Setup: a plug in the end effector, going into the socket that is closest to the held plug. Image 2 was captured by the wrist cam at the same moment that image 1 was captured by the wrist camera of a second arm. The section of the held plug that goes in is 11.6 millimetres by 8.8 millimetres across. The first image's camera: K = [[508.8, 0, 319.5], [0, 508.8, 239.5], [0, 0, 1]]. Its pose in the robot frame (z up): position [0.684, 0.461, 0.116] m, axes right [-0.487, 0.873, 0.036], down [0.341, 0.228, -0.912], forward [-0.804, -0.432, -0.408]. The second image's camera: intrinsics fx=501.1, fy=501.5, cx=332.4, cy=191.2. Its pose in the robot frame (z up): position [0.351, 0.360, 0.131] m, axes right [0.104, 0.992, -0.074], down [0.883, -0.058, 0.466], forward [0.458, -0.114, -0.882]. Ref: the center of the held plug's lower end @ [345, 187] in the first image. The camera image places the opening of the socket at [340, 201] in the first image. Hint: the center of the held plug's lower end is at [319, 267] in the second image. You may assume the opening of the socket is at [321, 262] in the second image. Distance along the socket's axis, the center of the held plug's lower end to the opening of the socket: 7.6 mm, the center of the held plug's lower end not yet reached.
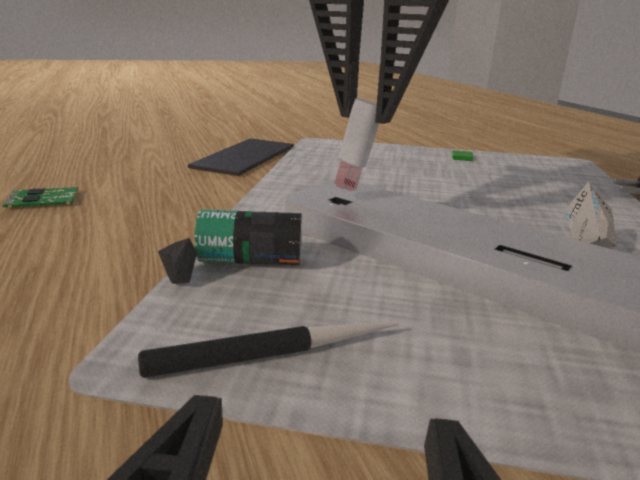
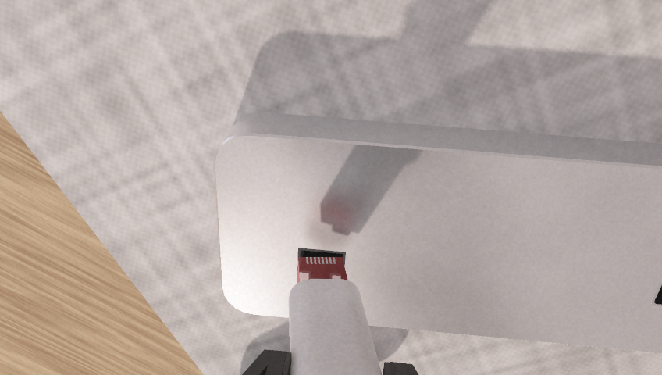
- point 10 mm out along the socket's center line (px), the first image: [341, 184]
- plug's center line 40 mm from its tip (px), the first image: [364, 119]
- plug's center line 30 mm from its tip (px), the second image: [330, 338]
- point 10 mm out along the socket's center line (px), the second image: [317, 284]
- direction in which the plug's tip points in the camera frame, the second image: [-0.10, -0.35, 0.93]
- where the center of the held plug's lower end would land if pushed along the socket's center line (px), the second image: [322, 251]
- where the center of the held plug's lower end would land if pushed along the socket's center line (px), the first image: [344, 199]
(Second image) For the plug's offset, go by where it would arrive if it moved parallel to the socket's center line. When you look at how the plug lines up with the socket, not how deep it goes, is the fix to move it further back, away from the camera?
Yes
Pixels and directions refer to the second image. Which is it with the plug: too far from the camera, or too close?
Too close to the camera, 4 mm.
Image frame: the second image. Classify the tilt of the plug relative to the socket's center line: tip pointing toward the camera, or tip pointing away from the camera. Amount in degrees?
away, 8.6°
